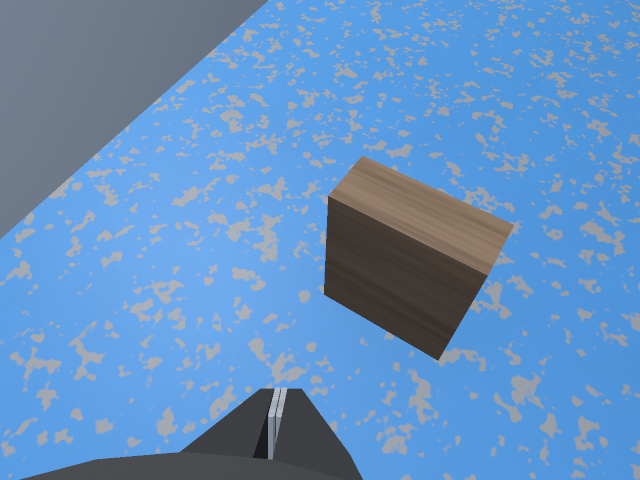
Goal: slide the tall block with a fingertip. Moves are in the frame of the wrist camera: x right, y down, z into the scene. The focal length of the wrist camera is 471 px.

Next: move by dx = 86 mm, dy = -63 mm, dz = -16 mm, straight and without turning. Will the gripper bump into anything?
Yes

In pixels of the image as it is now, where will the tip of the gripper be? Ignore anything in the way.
(574, 212)

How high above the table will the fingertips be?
64 mm

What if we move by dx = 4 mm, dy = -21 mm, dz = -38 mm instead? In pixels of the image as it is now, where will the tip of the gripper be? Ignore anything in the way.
(286, 382)
